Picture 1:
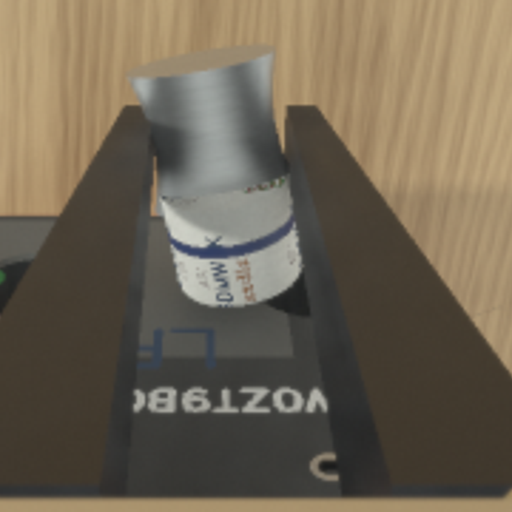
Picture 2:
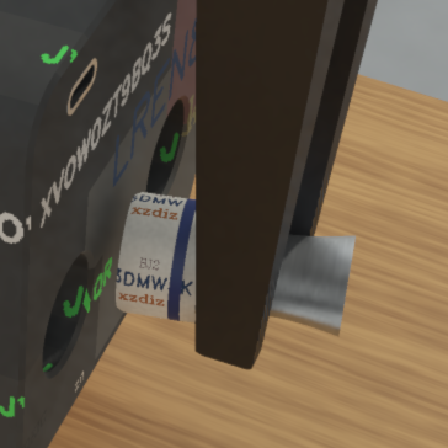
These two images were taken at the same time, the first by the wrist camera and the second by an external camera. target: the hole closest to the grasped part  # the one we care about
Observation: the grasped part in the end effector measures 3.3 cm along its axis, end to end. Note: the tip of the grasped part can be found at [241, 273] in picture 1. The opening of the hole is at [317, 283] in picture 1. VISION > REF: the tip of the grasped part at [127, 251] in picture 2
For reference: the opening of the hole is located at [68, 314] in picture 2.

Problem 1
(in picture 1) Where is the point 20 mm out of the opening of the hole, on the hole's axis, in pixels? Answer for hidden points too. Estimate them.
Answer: [322, 160]
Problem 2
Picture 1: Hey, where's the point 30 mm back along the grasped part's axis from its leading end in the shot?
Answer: [204, 80]
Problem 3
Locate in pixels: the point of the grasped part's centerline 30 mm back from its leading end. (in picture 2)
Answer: [327, 282]
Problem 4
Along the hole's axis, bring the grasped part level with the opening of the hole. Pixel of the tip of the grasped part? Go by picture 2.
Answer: [99, 243]
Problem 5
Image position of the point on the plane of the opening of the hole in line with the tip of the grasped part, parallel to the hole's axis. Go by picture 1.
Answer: [241, 300]
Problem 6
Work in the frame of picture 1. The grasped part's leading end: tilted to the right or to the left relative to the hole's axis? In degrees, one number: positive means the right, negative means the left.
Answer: 10
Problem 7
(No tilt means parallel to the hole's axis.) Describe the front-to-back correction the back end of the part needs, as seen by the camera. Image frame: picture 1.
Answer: Leaning away from the camera
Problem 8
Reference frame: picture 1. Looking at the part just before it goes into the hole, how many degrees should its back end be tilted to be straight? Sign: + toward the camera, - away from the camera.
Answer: -2°
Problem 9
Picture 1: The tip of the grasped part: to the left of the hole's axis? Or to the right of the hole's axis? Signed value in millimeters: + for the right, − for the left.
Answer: -11.1
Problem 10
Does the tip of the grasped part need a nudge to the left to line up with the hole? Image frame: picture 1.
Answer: No
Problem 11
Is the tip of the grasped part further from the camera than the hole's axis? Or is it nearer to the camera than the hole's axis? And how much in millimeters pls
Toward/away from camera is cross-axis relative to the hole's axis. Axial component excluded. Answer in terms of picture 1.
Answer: Nearer, 5.9 mm
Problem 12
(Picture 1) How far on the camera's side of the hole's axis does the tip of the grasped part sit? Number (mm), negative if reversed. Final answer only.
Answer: 5.9
